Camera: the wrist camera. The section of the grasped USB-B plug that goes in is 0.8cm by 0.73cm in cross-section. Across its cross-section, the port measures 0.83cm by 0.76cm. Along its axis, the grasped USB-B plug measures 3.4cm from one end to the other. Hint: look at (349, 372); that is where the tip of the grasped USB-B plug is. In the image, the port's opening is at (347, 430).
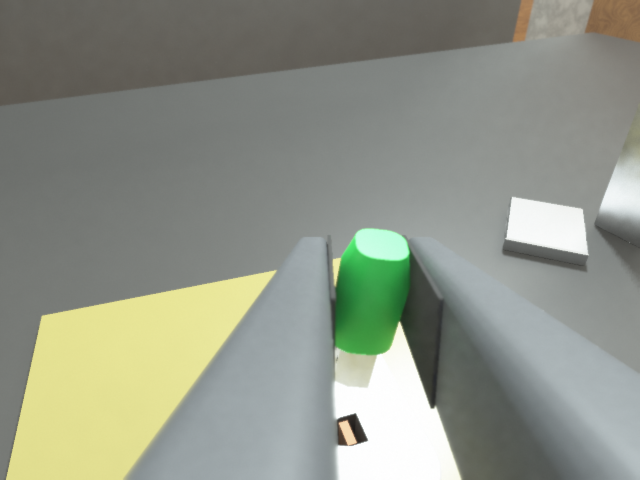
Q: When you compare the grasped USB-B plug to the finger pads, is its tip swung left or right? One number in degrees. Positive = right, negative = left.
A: -8

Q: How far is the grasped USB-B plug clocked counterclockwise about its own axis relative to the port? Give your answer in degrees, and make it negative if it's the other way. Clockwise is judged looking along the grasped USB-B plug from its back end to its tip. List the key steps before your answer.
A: Across its tip, its midline runs from (332, 371) to (366, 374)
Matched to the port, that would run from (333, 375) to (365, 369)
So it's rolled about 18° clockwise
Answer: -18

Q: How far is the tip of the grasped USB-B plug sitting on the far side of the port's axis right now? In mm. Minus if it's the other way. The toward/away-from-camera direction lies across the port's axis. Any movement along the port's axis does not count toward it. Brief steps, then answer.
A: Tip at (349, 372), port at (347, 430)
Gap along the axis ≈ 21.7 mm
Pushed straight in, it lands at (346, 433)
Its miss has a component of 3.0 px towards the camera
Scale that way ≈ 3.7 px/mm
Offset = 3.0 / 3.7 = 0.8 mm
Answer: -0.8

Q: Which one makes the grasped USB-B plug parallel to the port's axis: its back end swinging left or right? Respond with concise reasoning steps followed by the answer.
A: Tip at (349, 372)
30 mm back along its center line: (377, 261)
If it were straight, that would be at (355, 259)
The difference has a component of 22.0 px right
At about 5.6 px/mm, that's 22.0 / 5.6 = 3.9 mm
Its back end leans asin(3.9 / 30) = 7° that way, so its tip points left
Answer: left

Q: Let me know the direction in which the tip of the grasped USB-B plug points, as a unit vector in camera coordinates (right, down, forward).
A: [-0.13, 0.82, 0.56]

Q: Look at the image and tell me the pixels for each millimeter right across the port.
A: 4.2

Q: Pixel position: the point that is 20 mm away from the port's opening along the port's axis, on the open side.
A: (350, 374)
